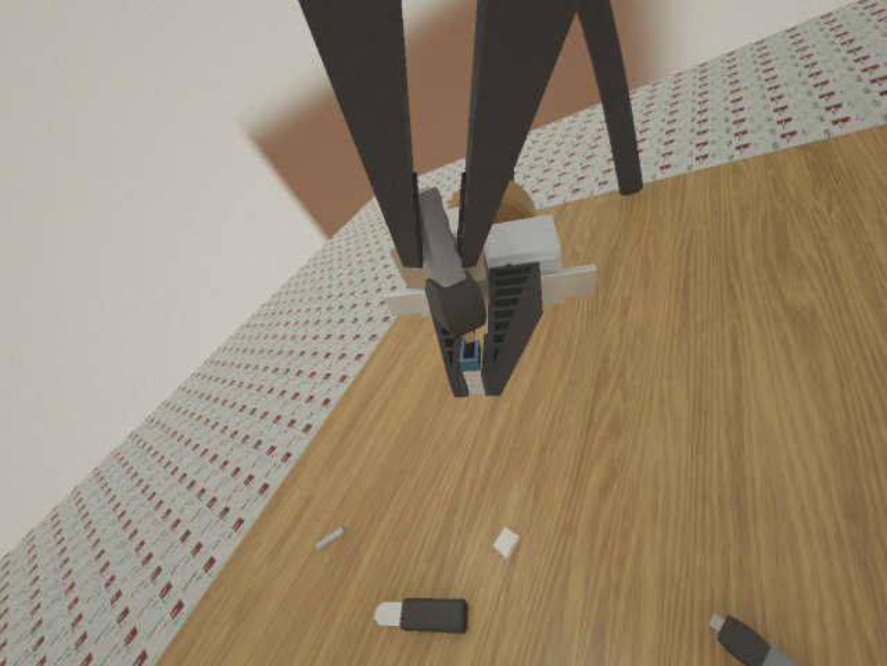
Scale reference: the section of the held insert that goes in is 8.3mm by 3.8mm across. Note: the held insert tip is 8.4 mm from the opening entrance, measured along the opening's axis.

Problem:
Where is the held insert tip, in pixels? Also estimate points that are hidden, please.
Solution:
[467, 338]

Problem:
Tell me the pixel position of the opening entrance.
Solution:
[469, 349]

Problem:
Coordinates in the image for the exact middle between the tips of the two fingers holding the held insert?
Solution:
[439, 263]

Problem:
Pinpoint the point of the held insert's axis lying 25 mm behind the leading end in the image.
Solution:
[448, 282]

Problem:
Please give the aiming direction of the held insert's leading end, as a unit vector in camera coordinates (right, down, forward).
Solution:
[0.32, 0.84, 0.44]

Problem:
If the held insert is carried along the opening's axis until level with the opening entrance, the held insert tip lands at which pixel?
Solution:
[471, 351]

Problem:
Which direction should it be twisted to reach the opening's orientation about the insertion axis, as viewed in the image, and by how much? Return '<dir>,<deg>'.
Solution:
clockwise,32

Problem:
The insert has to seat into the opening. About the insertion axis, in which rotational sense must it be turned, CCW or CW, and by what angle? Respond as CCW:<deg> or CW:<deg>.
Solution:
CW:32

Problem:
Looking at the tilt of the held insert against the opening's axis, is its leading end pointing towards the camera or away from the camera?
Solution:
Towards

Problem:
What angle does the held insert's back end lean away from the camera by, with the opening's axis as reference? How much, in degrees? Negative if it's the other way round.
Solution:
16

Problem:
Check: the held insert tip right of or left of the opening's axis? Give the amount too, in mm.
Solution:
0.7 mm right

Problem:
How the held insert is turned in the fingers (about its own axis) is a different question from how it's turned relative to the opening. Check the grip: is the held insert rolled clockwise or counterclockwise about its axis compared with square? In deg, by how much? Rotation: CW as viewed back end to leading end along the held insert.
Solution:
19° counterclockwise

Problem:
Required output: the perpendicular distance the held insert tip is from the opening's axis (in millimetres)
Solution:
1.6
